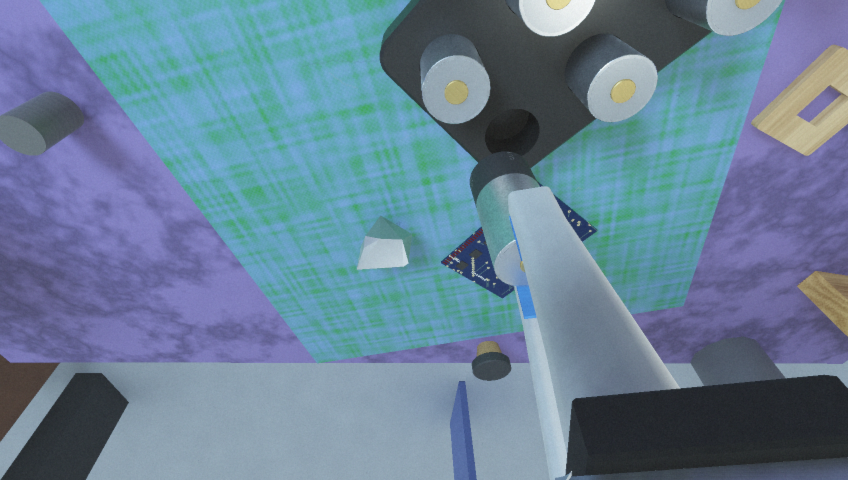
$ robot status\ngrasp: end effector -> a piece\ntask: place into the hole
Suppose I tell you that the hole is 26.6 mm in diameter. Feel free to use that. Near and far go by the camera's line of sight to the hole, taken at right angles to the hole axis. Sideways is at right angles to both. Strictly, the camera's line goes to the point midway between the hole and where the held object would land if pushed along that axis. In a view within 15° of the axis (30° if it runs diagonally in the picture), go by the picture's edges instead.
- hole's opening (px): (512, 135)
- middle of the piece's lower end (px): (499, 177)
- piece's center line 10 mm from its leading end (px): (504, 191)
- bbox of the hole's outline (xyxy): [484, 108, 539, 159]
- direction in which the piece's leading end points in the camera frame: [-0.08, -0.67, 0.73]
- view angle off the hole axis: 30 degrees
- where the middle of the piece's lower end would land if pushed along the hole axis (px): (487, 140)
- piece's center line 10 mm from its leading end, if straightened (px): (503, 191)

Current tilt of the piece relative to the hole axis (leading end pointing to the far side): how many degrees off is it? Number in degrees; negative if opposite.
-3

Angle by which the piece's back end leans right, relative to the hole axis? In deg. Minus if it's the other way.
2

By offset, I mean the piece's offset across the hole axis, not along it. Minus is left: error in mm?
-12.0 mm

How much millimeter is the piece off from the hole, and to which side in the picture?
12.0 mm to the left
